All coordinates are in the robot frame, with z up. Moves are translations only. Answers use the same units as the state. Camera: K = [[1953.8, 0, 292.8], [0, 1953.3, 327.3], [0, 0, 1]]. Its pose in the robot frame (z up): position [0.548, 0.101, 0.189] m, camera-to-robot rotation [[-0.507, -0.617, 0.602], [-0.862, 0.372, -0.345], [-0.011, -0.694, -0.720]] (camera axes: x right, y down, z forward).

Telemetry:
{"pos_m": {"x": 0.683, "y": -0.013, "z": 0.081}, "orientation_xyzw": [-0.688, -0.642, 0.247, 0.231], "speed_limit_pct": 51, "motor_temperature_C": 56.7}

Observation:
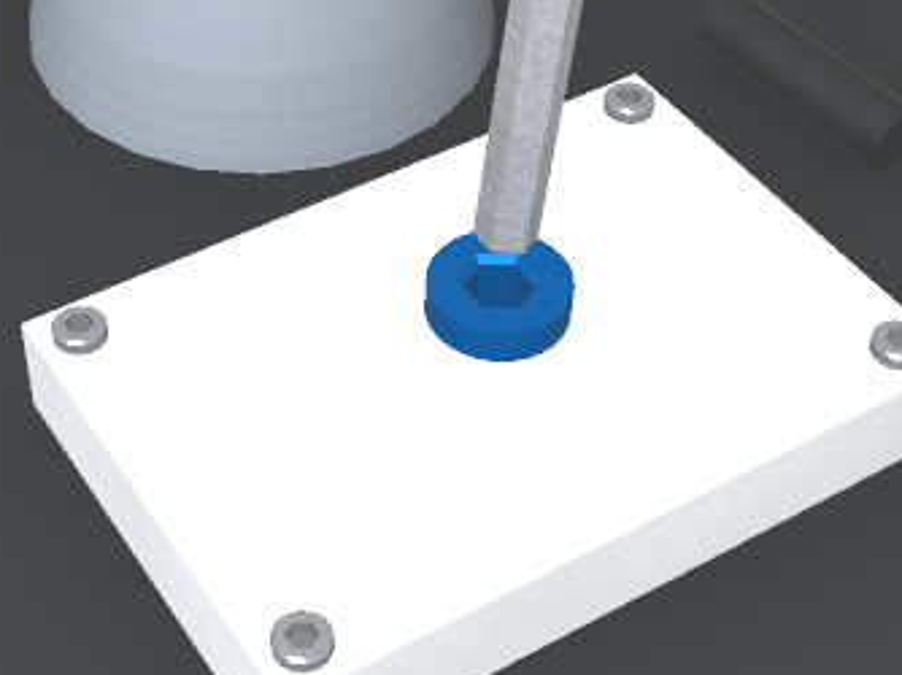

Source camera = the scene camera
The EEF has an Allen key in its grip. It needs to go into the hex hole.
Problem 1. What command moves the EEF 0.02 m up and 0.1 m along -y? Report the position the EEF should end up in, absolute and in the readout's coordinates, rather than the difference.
{"x": 0.683, "y": -0.113, "z": 0.101}
